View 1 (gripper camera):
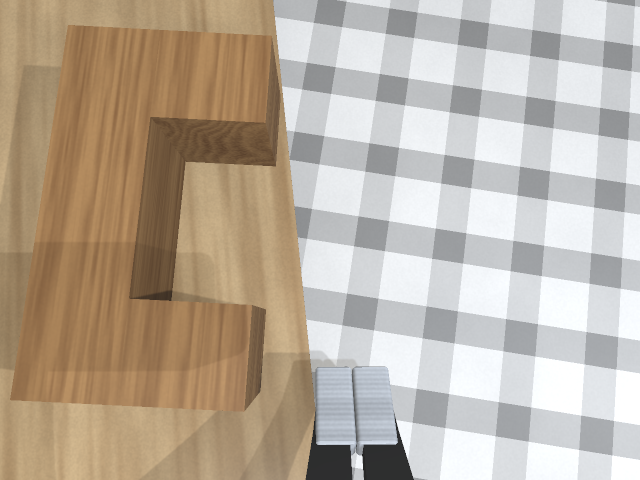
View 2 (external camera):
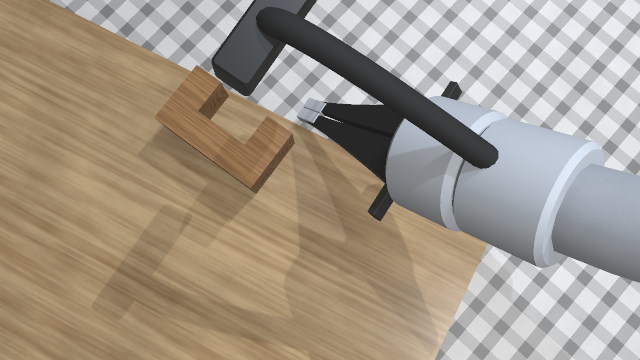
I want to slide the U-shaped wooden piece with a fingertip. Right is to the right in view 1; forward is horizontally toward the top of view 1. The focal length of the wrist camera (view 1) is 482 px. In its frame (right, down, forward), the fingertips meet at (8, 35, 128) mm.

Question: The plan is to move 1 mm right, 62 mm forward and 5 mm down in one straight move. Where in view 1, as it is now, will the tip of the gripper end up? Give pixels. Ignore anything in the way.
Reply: (352, 157)

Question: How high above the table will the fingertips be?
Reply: 10 mm

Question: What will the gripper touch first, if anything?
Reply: Nothing
